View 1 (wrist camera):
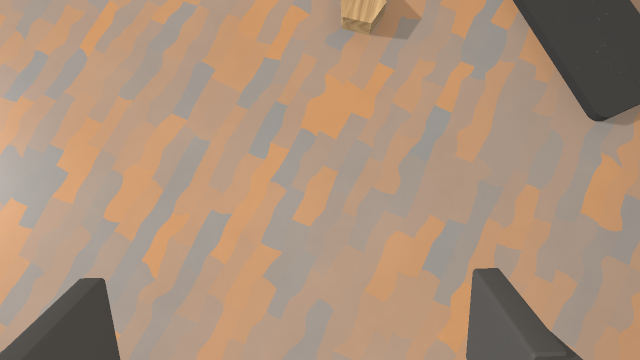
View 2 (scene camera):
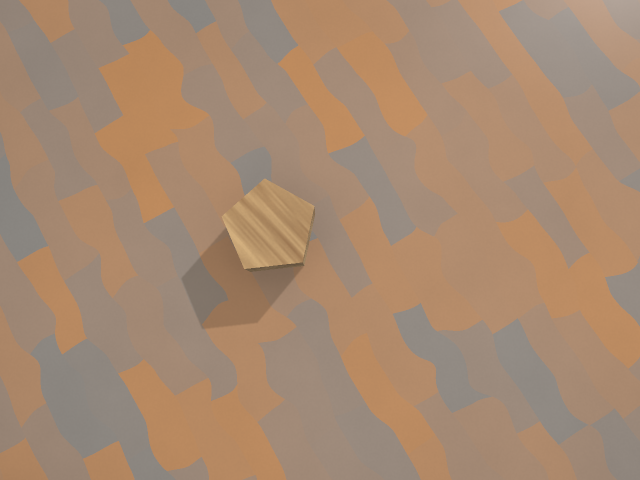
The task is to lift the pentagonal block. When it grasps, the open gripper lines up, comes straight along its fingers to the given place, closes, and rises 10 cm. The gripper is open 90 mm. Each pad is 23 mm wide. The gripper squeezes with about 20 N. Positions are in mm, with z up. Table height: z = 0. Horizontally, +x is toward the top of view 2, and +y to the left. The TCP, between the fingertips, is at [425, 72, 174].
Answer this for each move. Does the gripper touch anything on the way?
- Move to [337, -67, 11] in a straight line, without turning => No
